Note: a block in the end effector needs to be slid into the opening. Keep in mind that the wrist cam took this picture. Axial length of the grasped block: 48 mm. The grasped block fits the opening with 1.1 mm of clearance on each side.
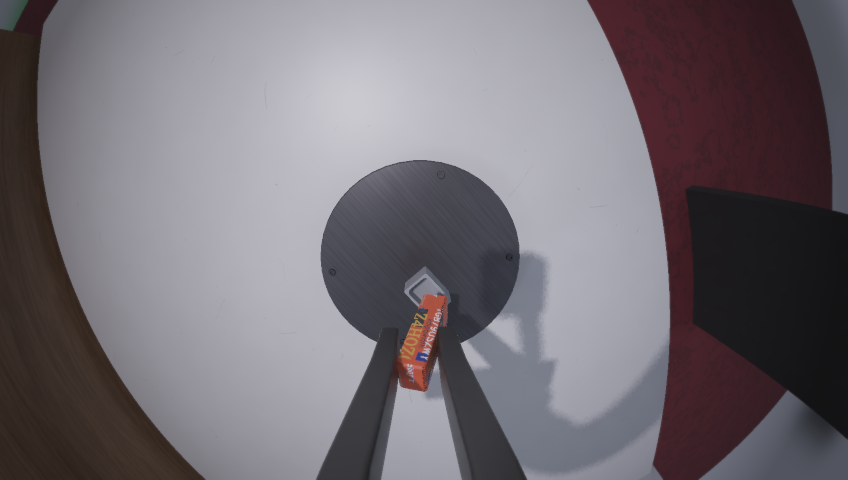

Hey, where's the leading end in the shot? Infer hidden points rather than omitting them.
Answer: (436, 307)

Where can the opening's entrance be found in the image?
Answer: (427, 296)

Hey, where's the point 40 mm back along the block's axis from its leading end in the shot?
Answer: (416, 365)

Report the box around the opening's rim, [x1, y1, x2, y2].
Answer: [406, 276, 448, 315]

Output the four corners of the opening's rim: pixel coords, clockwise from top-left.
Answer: (406, 291), (425, 276), (448, 300), (430, 315)

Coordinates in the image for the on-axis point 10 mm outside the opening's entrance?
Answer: (428, 303)

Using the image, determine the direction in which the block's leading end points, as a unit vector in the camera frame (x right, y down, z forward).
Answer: [0.25, -0.48, 0.84]

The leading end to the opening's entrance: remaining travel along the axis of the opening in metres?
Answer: 0.0226 m

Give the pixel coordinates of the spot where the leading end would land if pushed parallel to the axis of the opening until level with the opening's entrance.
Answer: (433, 291)

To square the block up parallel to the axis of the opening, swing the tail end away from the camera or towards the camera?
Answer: Towards

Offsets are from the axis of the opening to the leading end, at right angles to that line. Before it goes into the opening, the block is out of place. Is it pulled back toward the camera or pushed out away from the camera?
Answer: Pulled back

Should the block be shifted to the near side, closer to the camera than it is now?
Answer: No

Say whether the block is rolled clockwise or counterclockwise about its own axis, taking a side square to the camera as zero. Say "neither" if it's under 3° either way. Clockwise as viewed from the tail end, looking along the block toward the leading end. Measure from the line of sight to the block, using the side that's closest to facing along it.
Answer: Counterclockwise

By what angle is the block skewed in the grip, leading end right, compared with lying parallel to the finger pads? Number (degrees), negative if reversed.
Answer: 16

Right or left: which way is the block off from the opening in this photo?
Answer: It's off to the right.

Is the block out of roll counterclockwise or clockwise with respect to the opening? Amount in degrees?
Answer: Clockwise, 40°

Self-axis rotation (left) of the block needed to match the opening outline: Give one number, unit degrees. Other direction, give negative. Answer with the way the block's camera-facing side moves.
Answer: 40

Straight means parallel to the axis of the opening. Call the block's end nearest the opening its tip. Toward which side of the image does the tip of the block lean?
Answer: Right

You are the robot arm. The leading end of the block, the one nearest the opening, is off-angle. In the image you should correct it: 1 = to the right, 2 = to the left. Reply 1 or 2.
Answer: 2

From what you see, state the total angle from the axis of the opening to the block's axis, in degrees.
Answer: 23°
